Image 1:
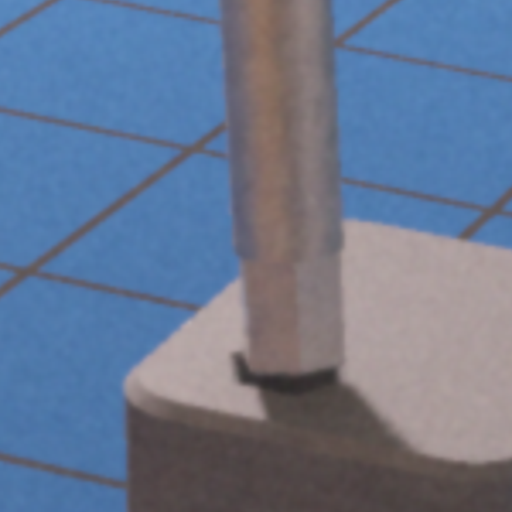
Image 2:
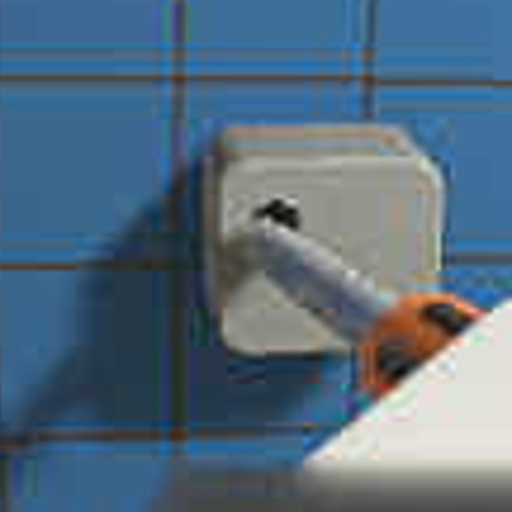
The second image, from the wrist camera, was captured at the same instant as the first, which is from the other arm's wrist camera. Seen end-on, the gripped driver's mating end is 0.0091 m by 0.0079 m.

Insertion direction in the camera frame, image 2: [-0.28, -0.34, 0.90]
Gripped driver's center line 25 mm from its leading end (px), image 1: [279, 69]
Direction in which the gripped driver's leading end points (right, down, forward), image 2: [-0.41, -0.21, 0.89]
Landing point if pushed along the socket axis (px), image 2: [259, 237]
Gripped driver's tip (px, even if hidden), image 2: [260, 240]
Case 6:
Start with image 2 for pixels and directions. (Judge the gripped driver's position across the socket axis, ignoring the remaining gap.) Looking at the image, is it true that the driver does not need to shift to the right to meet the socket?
No
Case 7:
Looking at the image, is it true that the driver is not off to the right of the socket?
Yes
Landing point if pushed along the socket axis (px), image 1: [295, 384]
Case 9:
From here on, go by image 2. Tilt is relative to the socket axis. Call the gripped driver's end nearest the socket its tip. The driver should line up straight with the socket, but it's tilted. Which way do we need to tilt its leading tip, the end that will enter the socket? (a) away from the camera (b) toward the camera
b
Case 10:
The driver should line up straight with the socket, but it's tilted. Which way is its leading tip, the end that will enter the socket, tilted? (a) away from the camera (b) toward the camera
a
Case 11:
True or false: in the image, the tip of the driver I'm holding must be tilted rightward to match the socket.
True
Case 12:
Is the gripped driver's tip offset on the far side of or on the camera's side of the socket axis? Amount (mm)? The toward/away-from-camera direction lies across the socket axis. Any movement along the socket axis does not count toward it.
Far side, 1 mm
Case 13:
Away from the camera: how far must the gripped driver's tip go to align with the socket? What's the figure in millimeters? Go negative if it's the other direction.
-1
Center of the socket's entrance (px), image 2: [275, 227]
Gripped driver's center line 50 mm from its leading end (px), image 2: [340, 299]
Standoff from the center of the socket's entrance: 2 mm
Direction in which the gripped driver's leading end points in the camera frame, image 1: [0.01, 0.96, 0.30]
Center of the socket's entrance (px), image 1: [288, 366]
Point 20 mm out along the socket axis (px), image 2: [289, 261]
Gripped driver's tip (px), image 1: [295, 364]
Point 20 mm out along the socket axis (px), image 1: [289, 147]
